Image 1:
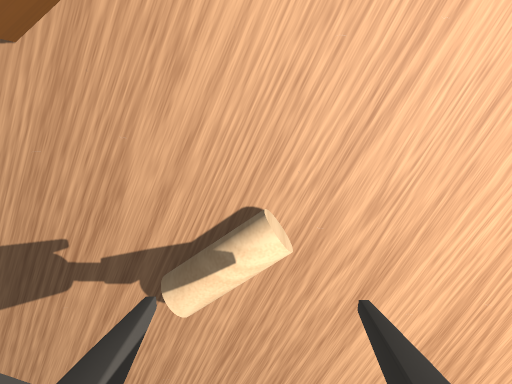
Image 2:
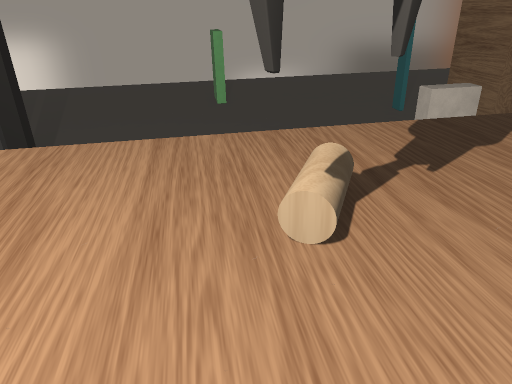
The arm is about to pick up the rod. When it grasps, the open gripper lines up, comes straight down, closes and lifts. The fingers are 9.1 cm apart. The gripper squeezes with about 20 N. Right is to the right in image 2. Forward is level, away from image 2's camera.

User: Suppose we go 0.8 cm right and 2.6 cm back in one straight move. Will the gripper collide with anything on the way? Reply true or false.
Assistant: false
